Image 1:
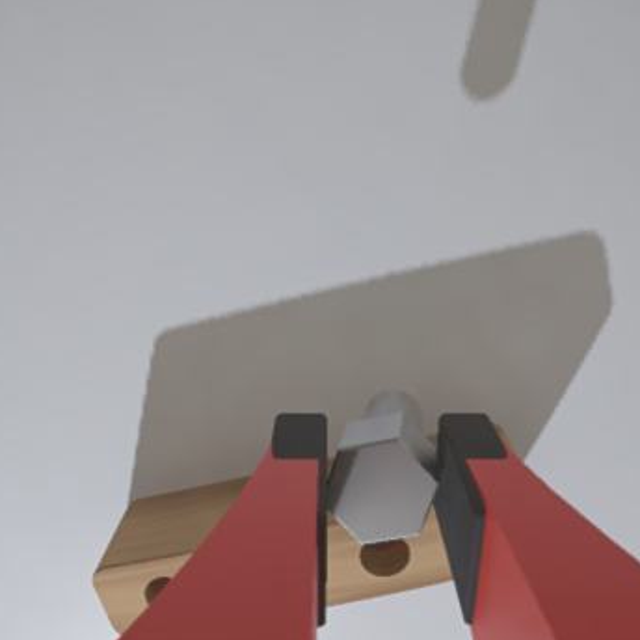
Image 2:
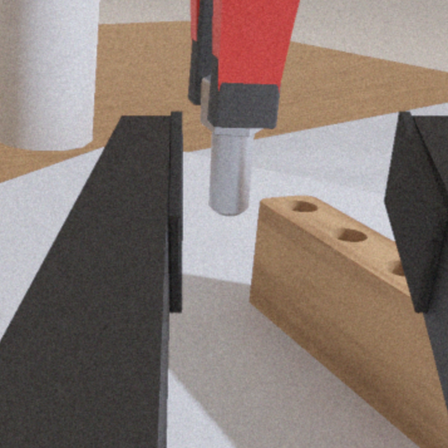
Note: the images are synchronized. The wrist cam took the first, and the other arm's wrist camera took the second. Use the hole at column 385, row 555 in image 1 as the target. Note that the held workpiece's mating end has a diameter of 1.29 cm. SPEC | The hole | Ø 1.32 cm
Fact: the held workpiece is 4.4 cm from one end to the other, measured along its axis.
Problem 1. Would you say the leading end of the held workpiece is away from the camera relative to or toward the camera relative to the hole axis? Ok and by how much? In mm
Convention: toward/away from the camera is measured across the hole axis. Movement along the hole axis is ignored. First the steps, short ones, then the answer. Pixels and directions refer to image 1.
Image 1: tip at (393, 415), hole at (385, 555)
Image 2: tip at (228, 209), hole at (347, 234)
Let g be the gap along the axis, d the offset away from image 1's camera, and s the offset to the right in image 1
s ≈ 7.4 mm
In image 1 it looks -30.2 mm out along the axis: 0.54 g + 0.84 d - 0.03 s = -30.2
In image 2 it looks 2.4 mm out along the axis: 0.94 g + 0.19 d + 0.27 s = 2.4
Solving: g = 8.8 mm, d = -41.3 mm
Final answer: toward, 41.3 mm
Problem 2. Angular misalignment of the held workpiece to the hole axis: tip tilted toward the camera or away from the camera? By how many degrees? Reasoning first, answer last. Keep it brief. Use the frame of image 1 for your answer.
Tip at (393, 415)
30 mm back along its center line: (385, 463)
If it were straight, that would be at (407, 475)
The difference has a component of 14.3 px toward the camera
At about 4.92 px/mm, that's 14.3 / 4.92 = 2.9 mm
Its rear end leans asin(2.9 / 30) = 6° that way, so its tip points away from the camera
Final answer: away, 6 deg
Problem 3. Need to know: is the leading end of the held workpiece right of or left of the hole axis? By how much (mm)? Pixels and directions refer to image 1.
right, 7.4 mm
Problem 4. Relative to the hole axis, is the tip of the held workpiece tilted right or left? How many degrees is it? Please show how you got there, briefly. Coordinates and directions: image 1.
Tip at (393, 415)
30 mm back along its center line: (385, 463)
If it were straight, that would be at (407, 475)
The difference has a component of 20.1 px left
At about 5.49 px/mm, that's 20.1 / 5.49 = 3.7 mm
Its rear end leans asin(3.7 / 30) = 7° that way, so its tip points right
Final answer: right, 7 deg
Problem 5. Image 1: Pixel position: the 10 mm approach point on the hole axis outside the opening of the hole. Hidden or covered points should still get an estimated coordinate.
(387, 577)
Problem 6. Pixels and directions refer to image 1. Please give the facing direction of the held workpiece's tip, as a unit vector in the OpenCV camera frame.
[0.16, -0.26, 0.95]
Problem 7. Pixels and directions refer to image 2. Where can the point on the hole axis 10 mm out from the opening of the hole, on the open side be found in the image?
(351, 206)
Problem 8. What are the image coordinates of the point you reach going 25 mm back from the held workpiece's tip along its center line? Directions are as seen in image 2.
(232, 137)
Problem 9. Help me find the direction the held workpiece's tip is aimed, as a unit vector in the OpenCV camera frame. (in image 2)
[-0.03, 0.90, 0.43]
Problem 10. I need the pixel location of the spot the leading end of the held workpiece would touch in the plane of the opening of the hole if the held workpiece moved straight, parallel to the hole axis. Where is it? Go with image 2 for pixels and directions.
(226, 235)
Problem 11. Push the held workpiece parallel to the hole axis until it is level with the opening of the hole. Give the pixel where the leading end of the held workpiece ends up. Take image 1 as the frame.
(390, 401)
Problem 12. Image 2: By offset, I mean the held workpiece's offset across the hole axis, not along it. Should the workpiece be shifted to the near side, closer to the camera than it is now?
No
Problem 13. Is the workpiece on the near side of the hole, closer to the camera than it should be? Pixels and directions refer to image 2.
Yes
